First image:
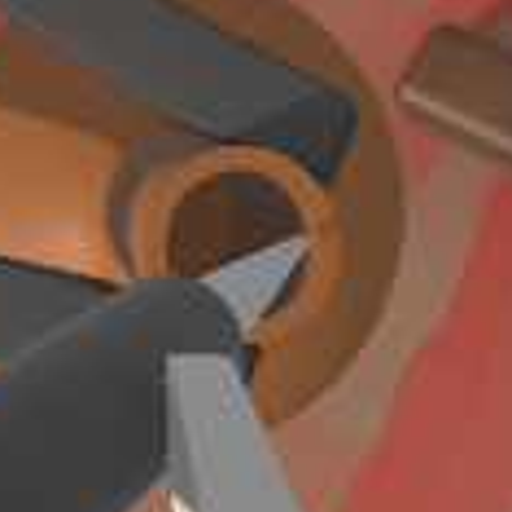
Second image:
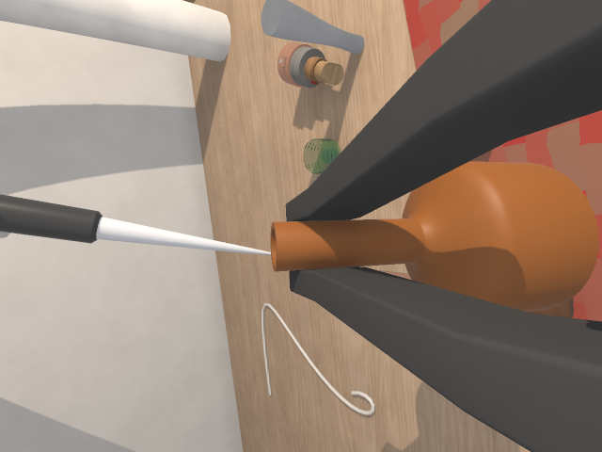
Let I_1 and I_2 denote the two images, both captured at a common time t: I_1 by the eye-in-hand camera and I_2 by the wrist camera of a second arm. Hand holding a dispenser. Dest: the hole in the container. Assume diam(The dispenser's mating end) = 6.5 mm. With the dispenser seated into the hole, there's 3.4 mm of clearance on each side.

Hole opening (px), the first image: (241, 246)
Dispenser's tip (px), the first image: (301, 242)
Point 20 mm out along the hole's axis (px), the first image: (278, 262)
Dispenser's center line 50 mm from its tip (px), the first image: (182, 339)
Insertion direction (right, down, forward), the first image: [0.00, -0.01, 1.00]
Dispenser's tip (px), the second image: (270, 253)
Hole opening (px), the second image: (273, 246)
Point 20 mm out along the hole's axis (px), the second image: (214, 249)
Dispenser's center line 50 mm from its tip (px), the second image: (111, 229)
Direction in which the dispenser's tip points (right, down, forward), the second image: [0.88, 0.18, 0.44]
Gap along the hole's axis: 0.8 mm
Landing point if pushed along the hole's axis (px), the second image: (272, 253)
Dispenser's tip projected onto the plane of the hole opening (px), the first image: (299, 241)
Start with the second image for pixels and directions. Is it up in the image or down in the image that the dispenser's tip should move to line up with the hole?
Up
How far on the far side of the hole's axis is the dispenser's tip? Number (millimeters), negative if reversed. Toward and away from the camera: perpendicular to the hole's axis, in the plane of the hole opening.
4.5
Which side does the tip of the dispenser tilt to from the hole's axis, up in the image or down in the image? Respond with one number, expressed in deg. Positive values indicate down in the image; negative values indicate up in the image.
11
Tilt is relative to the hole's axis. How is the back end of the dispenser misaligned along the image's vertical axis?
Tilted up
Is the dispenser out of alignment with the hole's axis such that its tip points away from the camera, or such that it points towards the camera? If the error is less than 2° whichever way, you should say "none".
Away
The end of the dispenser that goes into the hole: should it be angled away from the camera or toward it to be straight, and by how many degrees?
Toward the camera, 15°
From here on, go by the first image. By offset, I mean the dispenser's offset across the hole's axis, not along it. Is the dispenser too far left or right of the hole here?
right
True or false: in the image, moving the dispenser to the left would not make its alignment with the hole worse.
True
